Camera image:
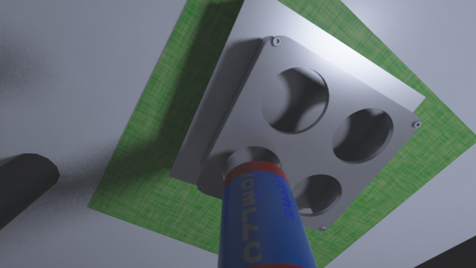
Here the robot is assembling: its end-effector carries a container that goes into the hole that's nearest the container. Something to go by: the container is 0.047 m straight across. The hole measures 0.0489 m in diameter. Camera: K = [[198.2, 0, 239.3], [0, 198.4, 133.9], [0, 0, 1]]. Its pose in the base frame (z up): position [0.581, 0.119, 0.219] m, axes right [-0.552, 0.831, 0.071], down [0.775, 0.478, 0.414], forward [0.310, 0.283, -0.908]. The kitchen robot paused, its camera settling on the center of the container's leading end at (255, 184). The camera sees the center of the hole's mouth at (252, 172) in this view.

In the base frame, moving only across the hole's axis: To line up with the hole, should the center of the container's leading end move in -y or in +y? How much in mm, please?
+y, 1.5 mm
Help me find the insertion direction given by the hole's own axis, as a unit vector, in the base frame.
[0.00, 0.00, -1.00]
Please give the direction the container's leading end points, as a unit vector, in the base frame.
[-0.11, -0.01, -0.99]
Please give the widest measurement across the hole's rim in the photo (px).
59 px
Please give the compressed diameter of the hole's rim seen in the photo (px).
49 px
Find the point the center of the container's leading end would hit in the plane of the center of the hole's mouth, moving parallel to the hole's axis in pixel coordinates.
(252, 170)
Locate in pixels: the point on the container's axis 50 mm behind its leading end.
(264, 254)
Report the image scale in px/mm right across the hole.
1.2
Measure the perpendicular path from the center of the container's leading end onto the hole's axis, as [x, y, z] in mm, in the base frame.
[1.9, 1.5, 0.0]
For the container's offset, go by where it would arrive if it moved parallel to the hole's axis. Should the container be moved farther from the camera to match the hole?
Yes
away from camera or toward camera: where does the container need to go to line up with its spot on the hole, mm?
away from camera, 2.4 mm
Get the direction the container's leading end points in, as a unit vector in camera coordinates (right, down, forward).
[-0.02, -0.50, 0.87]
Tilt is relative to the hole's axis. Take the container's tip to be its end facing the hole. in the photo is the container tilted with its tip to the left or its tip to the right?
right
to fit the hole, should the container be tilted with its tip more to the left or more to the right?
left
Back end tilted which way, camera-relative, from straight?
Away from the camera.
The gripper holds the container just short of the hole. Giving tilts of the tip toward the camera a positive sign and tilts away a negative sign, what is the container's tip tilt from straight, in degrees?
+5°
